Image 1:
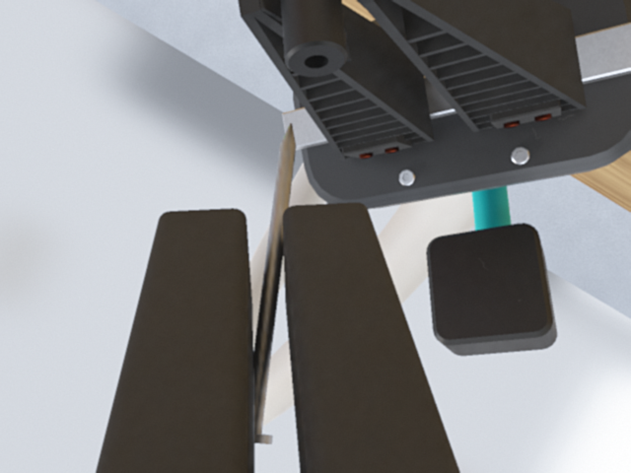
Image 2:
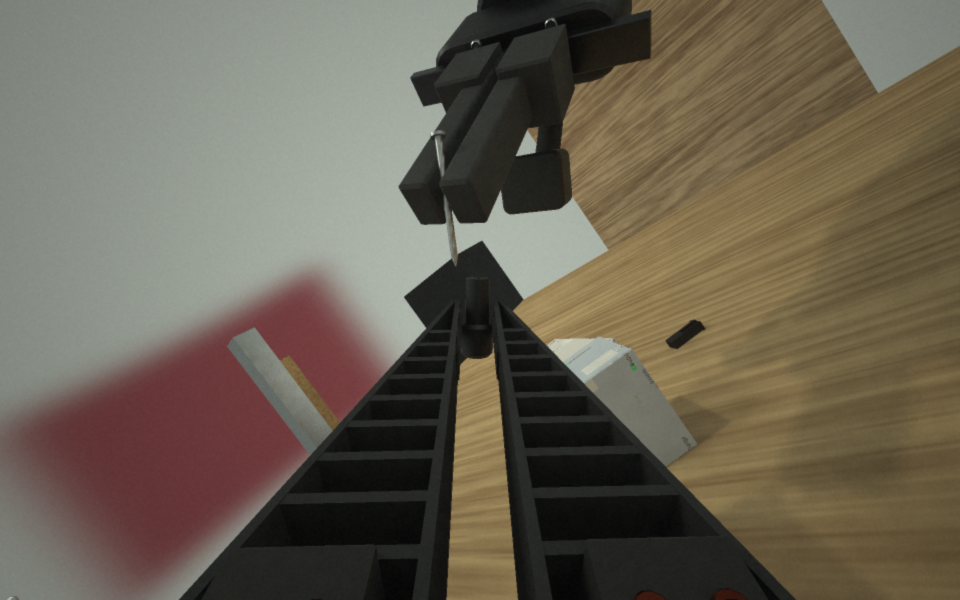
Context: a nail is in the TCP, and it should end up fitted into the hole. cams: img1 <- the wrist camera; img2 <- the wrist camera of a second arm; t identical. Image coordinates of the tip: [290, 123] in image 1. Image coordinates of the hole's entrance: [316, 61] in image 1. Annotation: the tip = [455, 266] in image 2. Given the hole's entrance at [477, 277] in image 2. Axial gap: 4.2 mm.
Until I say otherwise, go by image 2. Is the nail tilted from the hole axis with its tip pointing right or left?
Right
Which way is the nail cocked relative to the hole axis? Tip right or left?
Right
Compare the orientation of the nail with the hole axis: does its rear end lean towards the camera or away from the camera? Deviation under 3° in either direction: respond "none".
Away
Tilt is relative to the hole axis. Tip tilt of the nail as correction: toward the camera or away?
As correction, the tip should be tilted 6° away from the camera.
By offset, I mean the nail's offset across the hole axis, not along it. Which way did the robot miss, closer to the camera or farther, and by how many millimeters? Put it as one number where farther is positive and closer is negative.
-6 mm
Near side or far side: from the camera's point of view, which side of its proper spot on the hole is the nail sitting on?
Near side
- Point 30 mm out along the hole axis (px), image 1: [335, 290]
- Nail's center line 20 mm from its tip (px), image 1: [274, 259]
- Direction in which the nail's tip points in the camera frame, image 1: [0.10, -0.95, 0.29]
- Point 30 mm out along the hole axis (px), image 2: [478, 188]
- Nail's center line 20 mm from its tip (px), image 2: [447, 204]
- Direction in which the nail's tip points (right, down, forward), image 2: [0.13, 0.99, 0.03]
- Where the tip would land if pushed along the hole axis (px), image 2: [455, 279]
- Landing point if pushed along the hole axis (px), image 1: [289, 97]
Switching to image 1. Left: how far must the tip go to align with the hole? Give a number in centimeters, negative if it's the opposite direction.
-0.4
